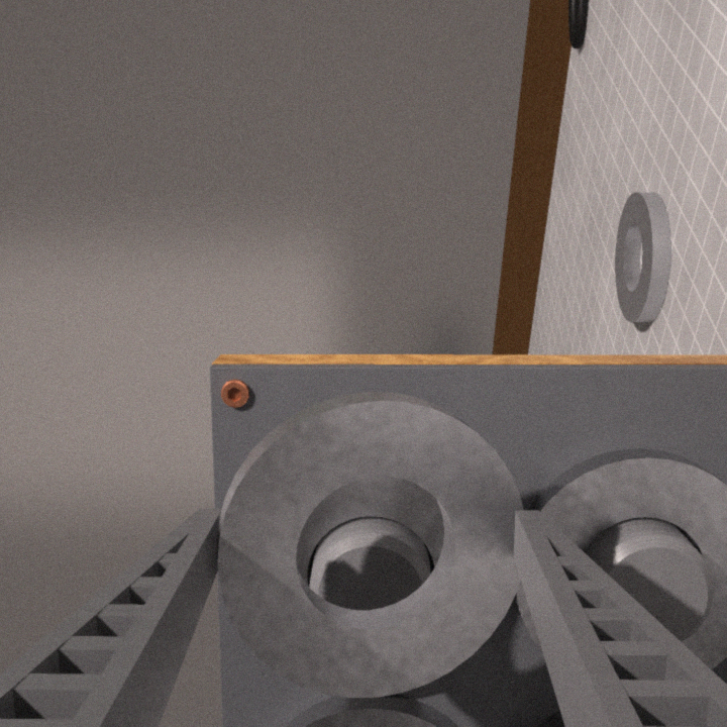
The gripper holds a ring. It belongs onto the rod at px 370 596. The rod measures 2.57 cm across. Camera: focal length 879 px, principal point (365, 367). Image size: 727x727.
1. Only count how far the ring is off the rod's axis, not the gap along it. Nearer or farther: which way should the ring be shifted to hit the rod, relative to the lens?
Farther

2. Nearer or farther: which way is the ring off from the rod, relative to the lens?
Nearer

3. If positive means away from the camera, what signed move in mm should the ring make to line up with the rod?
+20.5 mm

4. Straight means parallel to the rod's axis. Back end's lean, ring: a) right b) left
a

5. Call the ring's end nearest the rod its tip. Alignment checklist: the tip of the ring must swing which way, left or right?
right
